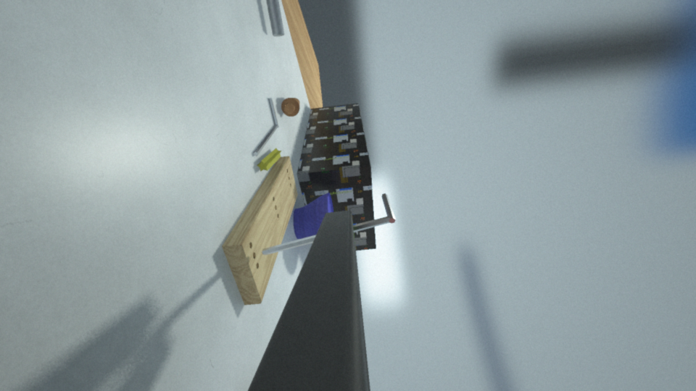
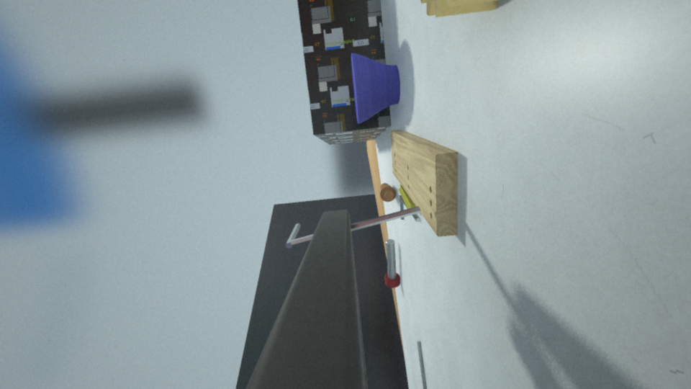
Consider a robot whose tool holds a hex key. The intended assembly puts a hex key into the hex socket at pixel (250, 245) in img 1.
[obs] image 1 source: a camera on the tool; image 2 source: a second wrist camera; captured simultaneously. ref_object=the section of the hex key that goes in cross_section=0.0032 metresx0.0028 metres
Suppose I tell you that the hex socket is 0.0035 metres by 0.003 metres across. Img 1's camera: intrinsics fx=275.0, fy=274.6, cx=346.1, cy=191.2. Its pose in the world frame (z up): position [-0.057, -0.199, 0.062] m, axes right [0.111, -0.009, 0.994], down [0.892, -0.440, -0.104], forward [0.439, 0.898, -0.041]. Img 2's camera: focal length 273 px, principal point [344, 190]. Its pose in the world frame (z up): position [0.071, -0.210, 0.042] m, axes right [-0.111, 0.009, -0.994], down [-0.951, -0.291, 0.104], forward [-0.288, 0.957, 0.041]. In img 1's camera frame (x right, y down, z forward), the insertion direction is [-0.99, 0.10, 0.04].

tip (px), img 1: [263, 252]
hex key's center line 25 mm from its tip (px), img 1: [312, 239]
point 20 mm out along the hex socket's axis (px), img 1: [292, 241]
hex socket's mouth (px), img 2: [431, 215]
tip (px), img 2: [419, 209]
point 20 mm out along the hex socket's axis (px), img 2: [387, 220]
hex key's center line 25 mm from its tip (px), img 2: [366, 223]
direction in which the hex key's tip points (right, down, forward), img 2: [0.96, -0.27, -0.10]
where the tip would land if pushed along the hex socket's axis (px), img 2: [431, 208]
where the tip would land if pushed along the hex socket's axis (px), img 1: [252, 253]

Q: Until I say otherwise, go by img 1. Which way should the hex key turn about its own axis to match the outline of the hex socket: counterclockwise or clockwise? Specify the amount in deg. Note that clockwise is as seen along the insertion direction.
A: Hard to tell from this view: probably between 20° clockwise and 18° counterclockwise. I'd look again from closer, or from another side.

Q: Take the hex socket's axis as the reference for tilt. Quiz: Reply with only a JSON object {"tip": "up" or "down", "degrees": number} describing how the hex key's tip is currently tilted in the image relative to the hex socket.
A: {"tip": "down", "degrees": 9}

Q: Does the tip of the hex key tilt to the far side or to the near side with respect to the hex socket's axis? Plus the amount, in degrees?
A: 6° to the far side

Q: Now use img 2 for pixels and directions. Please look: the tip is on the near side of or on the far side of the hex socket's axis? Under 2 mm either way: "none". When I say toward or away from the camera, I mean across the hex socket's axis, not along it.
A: near side
